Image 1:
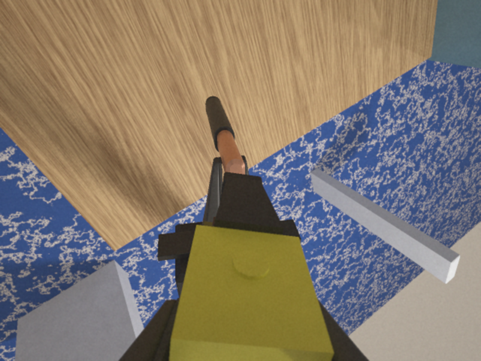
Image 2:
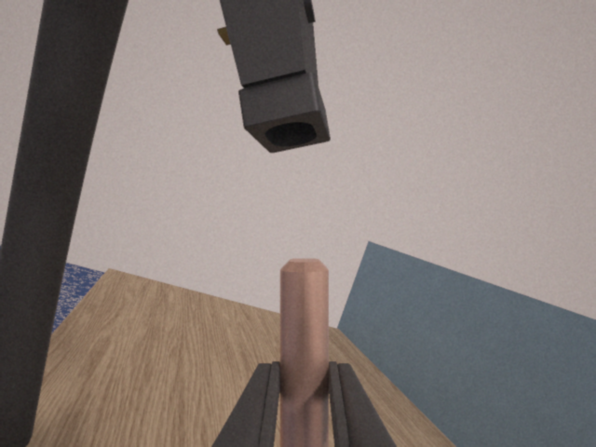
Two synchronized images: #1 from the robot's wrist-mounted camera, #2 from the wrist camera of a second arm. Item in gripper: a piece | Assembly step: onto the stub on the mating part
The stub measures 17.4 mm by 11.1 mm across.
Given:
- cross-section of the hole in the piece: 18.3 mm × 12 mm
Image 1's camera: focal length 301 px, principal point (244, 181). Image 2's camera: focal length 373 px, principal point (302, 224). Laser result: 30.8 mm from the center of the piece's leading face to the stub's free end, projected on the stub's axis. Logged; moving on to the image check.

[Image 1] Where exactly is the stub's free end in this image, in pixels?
(236, 174)
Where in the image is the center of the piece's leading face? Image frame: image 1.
(239, 196)
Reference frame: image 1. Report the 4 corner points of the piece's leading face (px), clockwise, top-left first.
(224, 171), (262, 176), (253, 220), (217, 215)
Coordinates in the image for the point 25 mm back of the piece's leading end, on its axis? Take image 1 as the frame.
(239, 226)
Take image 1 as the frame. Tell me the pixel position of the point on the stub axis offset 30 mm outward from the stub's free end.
(245, 202)
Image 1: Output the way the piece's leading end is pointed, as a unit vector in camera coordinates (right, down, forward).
[-0.02, -0.43, 0.90]
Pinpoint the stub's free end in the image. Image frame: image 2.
(304, 260)
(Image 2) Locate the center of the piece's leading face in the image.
(291, 135)
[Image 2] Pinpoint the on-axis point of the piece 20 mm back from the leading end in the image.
(279, 59)
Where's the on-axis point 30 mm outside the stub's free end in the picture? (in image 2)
(304, 134)
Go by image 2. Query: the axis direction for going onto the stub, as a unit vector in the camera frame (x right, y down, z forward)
[0.00, 1.00, -0.03]
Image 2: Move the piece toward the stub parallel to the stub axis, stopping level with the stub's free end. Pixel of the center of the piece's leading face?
(291, 258)
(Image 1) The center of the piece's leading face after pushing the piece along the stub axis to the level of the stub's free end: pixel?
(230, 168)
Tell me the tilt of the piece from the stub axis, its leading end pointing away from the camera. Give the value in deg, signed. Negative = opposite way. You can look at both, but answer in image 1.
+6
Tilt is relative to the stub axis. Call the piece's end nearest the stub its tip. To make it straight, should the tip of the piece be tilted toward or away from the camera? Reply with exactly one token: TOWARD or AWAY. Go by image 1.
TOWARD
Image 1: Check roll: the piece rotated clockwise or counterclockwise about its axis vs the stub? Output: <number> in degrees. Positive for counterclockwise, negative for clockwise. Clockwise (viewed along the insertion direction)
-9
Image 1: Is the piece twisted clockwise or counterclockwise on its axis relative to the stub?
Clockwise
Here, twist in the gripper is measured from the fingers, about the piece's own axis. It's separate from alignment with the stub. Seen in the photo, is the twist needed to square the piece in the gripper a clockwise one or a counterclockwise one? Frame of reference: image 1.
It's a counterclockwise twist.
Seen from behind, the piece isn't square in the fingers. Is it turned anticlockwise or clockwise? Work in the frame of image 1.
clockwise
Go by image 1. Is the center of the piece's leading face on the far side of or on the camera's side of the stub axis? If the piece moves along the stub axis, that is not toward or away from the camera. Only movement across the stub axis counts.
Camera's side
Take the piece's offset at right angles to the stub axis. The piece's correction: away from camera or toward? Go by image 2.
Toward the camera.
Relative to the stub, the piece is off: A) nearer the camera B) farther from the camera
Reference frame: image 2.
B
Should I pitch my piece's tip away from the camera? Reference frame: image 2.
Yes.
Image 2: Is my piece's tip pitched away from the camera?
No.
